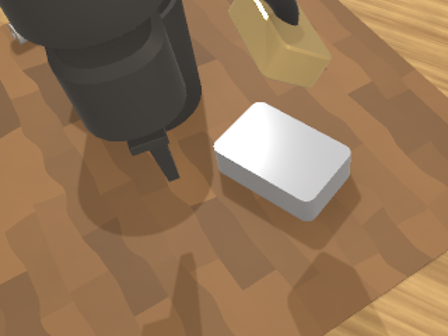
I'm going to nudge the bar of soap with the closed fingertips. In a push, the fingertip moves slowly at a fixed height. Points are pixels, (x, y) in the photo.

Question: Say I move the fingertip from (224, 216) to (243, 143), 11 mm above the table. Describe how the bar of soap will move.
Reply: It slides, and turns clockwise by about 30° (seen from above).
